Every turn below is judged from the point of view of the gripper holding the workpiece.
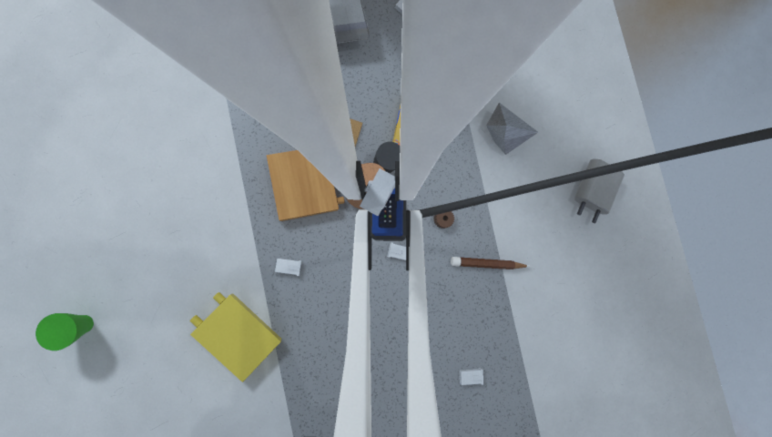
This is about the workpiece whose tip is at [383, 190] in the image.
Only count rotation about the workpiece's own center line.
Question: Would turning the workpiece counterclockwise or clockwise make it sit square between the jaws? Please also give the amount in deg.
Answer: 27° counterclockwise

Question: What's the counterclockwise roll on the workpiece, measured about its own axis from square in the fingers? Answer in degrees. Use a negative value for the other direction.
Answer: -27
